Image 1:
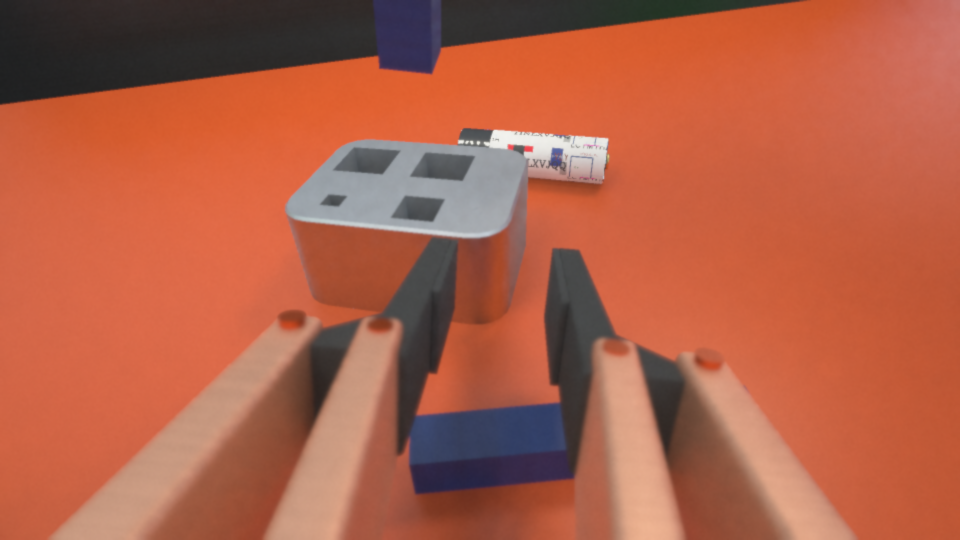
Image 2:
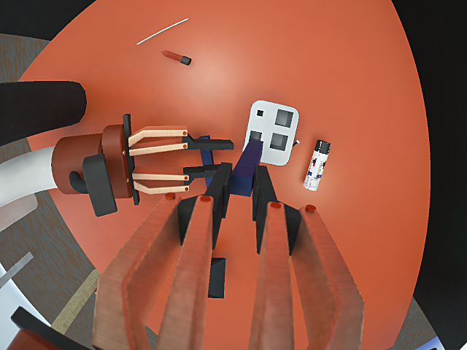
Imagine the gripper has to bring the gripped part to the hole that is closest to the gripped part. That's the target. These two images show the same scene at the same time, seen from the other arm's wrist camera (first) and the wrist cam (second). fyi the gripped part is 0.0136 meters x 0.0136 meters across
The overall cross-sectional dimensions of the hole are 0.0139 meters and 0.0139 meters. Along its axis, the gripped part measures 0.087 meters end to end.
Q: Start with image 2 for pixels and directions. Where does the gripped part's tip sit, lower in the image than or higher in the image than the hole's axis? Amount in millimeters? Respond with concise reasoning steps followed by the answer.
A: Tip at (256, 146), hole at (255, 137)
Gap along the axis ≈ 46.0 mm
Pushed straight in, it lands at (254, 139)
Its miss has a component of 2.5 px down in the image
Scale that way ≈ 0.82 px/mm
Offset = 2.5 / 0.82 = 3.0 mm
=> lower, 3.0 mm
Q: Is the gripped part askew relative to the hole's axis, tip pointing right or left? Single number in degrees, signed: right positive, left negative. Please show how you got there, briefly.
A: Tip at (256, 146)
50 mm back along its center line: (249, 164)
If it were straight, that would be at (258, 159)
The difference has a component of 9.1 px left
At about 1.29 px/mm, that's 9.1 / 1.29 = 7.1 mm
Its back end leans asin(7.1 / 50) = 8° that way, so its tip points right
=> +8
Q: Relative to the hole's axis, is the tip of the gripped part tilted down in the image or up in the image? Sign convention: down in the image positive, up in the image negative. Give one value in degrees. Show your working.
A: Tip at (256, 146)
50 mm back along its center line: (249, 164)
If it were straight, that would be at (258, 159)
The difference has a component of 5.8 px down in the image
At about 1.24 px/mm, that's 5.8 / 1.24 = 4.7 mm
Its back end leans asin(4.7 / 50) = 5° that way, so its tip points up in the image
=> -5
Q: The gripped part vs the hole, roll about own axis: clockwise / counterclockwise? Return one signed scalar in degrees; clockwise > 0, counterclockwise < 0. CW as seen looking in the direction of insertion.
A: -6
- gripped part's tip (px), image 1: (411, 59)
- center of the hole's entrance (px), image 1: (418, 208)
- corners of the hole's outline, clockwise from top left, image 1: (404, 195), (445, 199), (433, 222), (390, 217)
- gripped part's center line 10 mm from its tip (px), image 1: (409, 20)
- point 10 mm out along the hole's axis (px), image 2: (255, 138)
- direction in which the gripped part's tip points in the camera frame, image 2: [0.21, -0.40, 0.89]
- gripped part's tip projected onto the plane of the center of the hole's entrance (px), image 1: (427, 209)
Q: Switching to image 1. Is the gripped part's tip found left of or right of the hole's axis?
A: right
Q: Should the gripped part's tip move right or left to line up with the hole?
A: left
